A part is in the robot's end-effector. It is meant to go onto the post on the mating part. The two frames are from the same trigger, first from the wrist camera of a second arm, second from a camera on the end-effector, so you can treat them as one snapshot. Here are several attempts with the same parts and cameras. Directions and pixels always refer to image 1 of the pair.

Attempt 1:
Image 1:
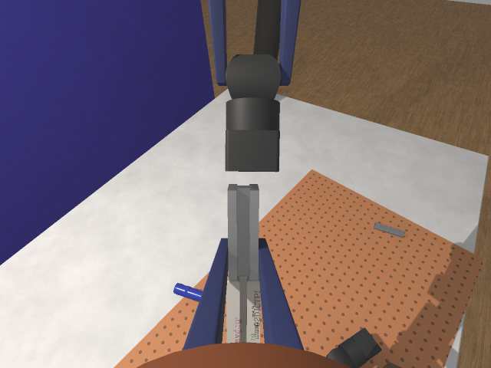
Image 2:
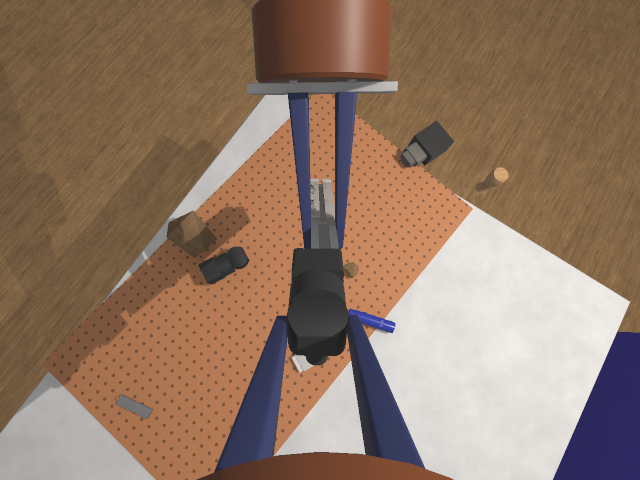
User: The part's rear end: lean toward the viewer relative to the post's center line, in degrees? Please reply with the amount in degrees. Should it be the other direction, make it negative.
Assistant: -7

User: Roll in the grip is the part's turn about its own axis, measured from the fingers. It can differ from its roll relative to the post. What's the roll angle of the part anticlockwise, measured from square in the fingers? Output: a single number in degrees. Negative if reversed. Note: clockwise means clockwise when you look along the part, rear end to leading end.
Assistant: -2

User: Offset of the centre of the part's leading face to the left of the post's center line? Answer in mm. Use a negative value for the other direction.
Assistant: -5

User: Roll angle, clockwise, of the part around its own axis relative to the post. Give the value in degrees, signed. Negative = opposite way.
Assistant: 2
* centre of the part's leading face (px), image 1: x=252, y=170
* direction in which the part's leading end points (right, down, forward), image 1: [-0.01, 1.00, 0.09]

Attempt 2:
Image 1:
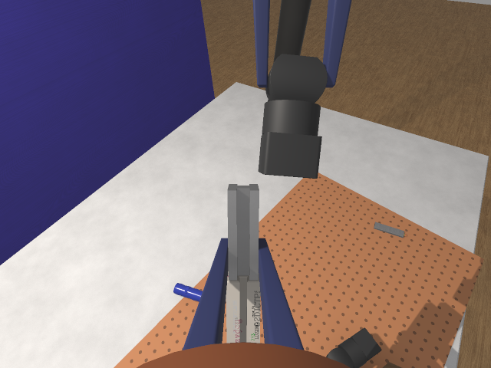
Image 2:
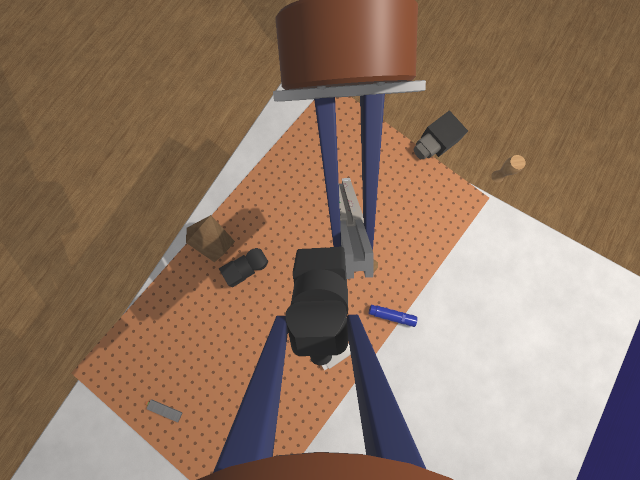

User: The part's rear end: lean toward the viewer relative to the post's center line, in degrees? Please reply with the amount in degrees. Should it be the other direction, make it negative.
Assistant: -7

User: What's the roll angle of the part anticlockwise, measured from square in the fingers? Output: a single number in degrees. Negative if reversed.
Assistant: 5

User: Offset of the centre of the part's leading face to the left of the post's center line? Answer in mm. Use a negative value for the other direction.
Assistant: -24

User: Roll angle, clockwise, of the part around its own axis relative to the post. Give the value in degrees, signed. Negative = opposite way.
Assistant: -2
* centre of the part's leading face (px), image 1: x=285, y=174
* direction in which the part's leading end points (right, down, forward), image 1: [-0.08, 0.99, 0.10]
